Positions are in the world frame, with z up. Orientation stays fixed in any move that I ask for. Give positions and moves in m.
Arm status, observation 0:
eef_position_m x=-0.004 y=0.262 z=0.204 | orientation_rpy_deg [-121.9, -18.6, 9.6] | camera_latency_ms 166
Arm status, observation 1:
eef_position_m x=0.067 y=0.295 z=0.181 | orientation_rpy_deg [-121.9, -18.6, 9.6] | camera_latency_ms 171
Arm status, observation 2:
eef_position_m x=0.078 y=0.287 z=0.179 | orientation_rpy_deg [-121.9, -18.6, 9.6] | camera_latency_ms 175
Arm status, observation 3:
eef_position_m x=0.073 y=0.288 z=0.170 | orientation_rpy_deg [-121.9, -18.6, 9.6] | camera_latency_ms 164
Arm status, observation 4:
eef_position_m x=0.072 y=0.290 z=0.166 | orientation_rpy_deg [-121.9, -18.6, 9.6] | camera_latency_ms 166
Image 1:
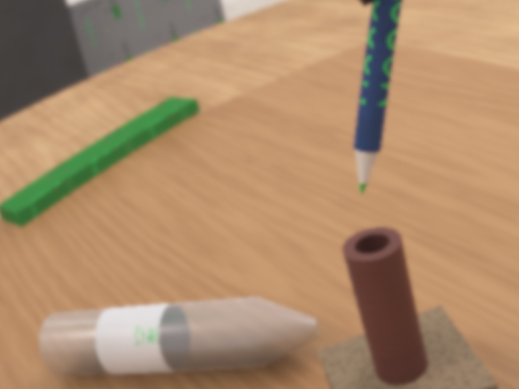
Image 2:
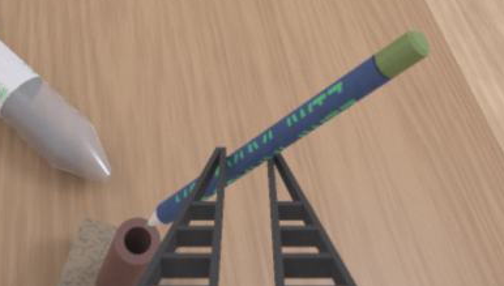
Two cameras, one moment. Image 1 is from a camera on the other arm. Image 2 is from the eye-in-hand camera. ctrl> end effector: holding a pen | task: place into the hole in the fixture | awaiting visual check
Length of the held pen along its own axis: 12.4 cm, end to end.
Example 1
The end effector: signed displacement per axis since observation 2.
x=-0.006 y=0.003 z=-0.013

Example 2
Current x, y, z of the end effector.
x=0.072 y=0.290 z=0.166

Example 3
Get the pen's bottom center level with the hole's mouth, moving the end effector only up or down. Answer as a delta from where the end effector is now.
x=0.000 y=0.000 z=-0.017

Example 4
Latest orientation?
[-121.9, -18.6, 9.6]
